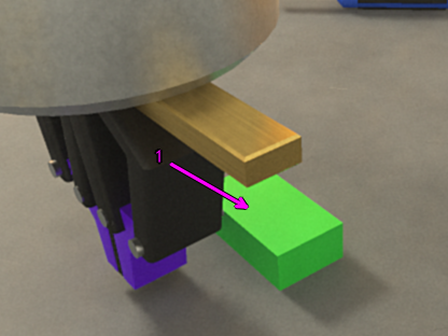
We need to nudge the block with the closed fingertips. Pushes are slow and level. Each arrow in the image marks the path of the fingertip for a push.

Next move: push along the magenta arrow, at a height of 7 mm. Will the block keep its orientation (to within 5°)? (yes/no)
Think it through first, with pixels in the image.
The push goes from (171, 164) to (245, 206).
In the image, it goes mostly right.
The center of mass is at (269, 222).
The push's line passes through the center of mass.
Pushing right, through the center of mass, slides it with almost no turn.
Answer: yes
